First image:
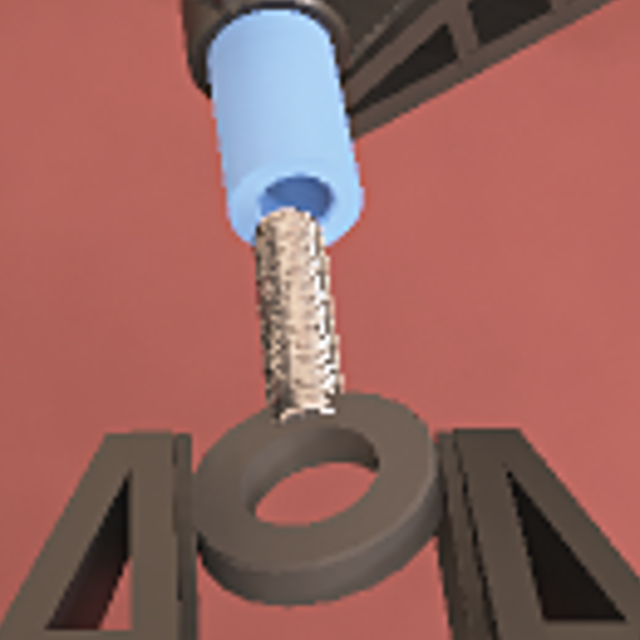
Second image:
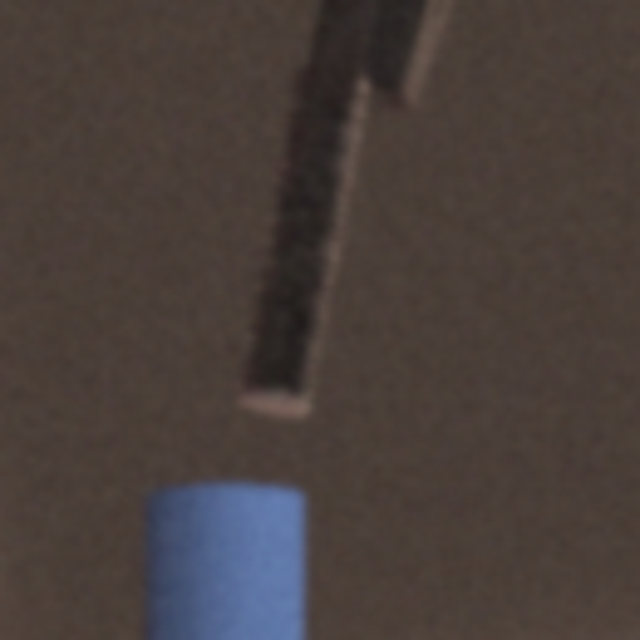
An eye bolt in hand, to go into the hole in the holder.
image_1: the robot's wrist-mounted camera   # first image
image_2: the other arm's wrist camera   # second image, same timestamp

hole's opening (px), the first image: (295, 205)
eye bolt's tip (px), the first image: (288, 236)
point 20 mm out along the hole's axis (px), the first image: (333, 419)
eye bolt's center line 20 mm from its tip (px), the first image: (307, 420)
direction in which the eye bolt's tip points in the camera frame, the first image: [-0.05, -0.46, 0.89]
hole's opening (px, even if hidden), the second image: (223, 496)
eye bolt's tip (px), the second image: (271, 405)
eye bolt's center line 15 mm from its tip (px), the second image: (314, 177)
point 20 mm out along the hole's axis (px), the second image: (223, 180)
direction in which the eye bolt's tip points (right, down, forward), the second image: [-0.19, 0.95, -0.25]
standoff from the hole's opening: 5.8 mm
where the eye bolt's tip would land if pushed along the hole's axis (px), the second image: (271, 498)
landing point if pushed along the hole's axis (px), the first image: (278, 179)
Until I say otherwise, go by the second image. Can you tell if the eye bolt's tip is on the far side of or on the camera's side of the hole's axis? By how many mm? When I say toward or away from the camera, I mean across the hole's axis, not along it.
0.7 mm to the far side
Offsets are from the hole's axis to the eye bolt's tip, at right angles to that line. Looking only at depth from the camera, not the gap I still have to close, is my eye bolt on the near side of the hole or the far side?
It's on the far side.
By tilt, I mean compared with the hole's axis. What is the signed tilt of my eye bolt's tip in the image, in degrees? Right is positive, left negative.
-11°
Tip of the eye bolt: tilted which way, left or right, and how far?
11° to the left
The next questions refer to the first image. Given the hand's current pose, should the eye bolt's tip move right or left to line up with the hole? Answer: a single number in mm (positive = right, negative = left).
+0.9
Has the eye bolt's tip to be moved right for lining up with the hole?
yes
